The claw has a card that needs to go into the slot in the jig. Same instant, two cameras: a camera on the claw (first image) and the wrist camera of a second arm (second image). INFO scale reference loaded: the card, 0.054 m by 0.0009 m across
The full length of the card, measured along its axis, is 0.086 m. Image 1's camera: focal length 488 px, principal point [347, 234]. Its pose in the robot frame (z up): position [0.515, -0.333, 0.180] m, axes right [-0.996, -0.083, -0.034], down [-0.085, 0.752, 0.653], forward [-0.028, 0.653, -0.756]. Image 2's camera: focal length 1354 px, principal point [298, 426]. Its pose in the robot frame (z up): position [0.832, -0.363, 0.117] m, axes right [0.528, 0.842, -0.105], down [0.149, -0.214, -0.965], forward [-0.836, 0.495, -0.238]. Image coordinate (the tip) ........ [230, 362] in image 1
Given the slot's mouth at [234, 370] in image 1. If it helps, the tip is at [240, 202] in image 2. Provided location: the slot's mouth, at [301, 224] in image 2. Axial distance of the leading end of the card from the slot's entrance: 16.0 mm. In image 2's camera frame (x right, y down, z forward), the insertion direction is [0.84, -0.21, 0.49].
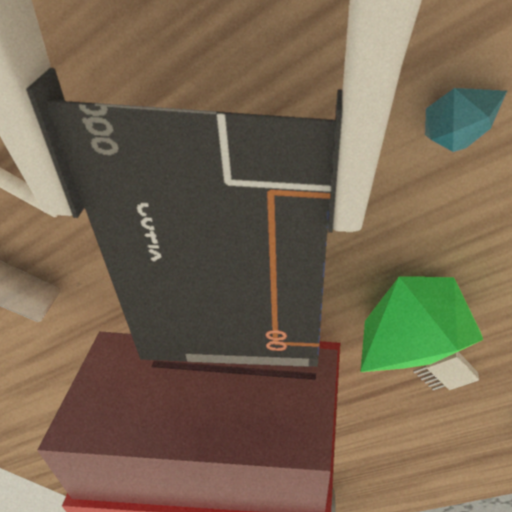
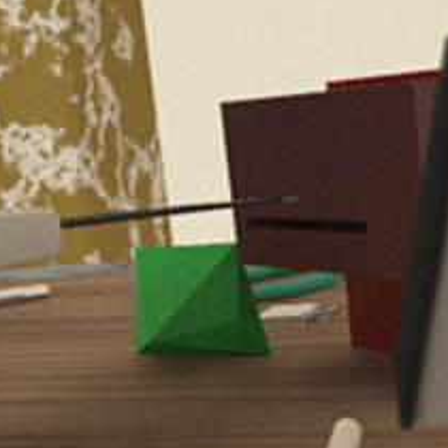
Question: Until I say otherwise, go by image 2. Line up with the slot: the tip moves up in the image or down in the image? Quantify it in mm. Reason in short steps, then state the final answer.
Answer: Tip at [240, 202], slot at [301, 224]
Gap along the axis ≈ 16.0 mm
Pushed straight in, it lands at [295, 193]
Its miss has a component of 31.5 px up in the image
Scale that way ≈ 4.08 px/mm
Offset = 31.5 / 4.08 = 7.7 mm
=> Down, 7.7 mm

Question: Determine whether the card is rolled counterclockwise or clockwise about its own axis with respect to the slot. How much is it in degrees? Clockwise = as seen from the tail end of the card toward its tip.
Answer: Counterclockwise, 3 degrees

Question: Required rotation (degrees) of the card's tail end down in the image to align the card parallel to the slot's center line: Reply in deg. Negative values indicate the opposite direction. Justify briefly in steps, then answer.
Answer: Tip at [240, 202]
30 mm back along its center line: [127, 215]
If it were straight, that would be at [127, 219]
The difference has a component of 3.9 px up in the image
At about 4.4 px/mm, that's 3.9 / 4.4 = 0.9 mm
Its tail end leans asin(0.9 / 30) = 2° that way, so its tip points down in the image
=> 2

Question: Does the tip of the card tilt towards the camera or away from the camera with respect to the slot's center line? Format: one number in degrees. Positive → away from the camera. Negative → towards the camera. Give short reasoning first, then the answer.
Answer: If it were straight, the card would be seen about 61° from end-on
It's seen about 61° from end-on
Its tail end leans 61 - 61 = 0°
=> 0
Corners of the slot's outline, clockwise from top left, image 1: [153, 360], [316, 373], [315, 380], [151, 367]
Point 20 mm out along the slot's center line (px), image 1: [230, 334]
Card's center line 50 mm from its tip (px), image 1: [213, 246]
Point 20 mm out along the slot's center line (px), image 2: [232, 236]
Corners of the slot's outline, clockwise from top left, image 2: [245, 217], [365, 221], [366, 233], [246, 227]
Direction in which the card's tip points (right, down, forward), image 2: [0.84, -0.19, 0.50]
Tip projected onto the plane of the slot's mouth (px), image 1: [233, 390]

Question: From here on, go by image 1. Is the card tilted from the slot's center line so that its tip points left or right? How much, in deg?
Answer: Right, 1 degree

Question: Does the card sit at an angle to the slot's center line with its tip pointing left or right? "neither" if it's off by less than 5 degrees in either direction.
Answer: neither
